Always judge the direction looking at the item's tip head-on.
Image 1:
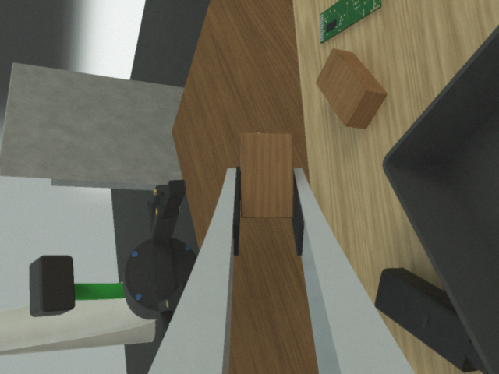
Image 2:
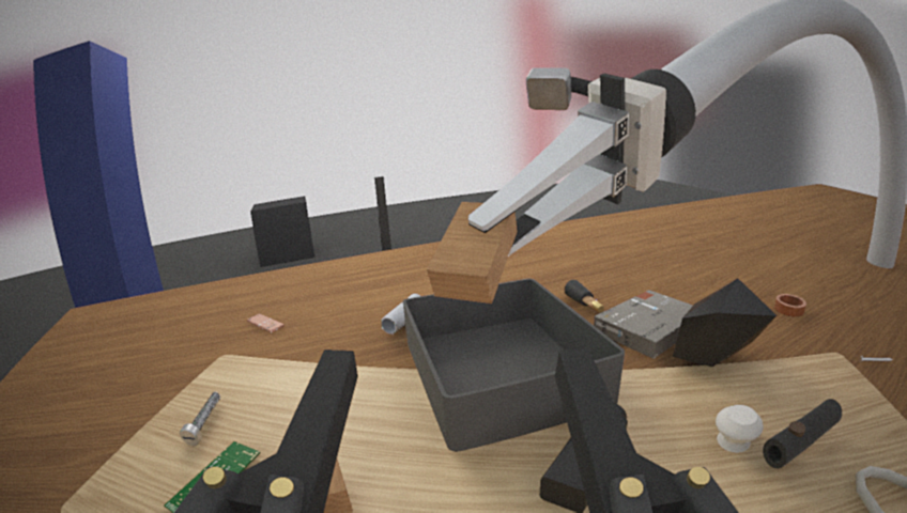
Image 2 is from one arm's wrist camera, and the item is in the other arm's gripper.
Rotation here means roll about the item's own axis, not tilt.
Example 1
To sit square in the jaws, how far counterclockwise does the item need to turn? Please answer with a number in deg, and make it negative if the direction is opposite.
0.0
